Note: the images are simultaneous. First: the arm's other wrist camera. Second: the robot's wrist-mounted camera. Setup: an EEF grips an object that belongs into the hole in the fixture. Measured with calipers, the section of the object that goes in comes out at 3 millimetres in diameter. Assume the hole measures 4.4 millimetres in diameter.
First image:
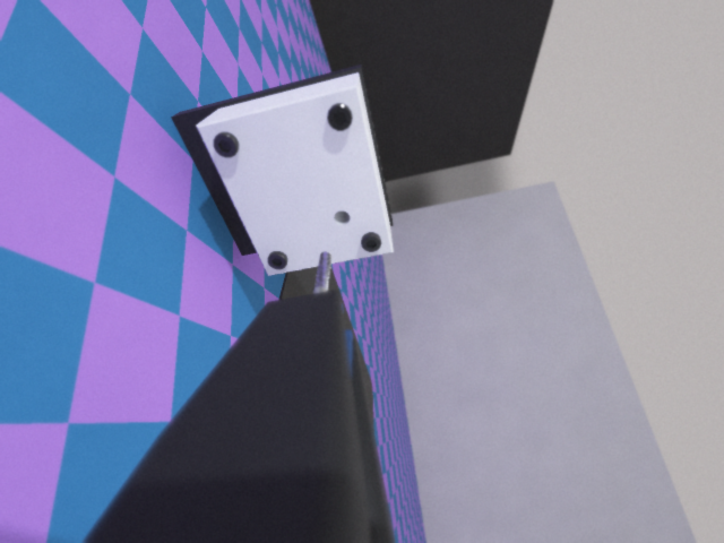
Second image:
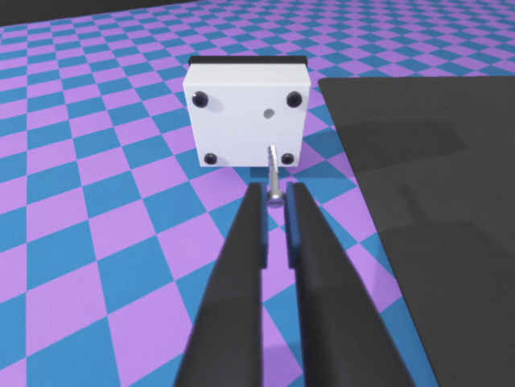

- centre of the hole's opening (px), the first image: [342, 218]
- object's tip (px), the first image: [326, 256]
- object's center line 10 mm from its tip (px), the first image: [321, 282]
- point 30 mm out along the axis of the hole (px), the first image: [335, 287]
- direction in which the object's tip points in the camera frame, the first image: [0.01, -0.61, 0.79]
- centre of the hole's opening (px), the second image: [269, 114]
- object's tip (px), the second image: [271, 148]
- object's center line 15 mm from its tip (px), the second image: [274, 178]
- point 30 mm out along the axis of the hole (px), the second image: [272, 166]
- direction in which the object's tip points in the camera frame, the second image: [-0.01, -0.75, 0.66]
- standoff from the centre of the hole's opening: 16.8 mm
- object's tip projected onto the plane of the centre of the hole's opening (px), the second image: [270, 121]
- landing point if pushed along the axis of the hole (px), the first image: [331, 221]

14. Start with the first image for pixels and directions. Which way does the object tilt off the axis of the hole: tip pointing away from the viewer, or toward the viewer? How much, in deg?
1° toward

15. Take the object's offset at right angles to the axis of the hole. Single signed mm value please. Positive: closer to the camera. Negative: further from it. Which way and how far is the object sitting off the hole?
-1.6

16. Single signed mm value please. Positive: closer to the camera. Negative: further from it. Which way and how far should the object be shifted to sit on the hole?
1.6
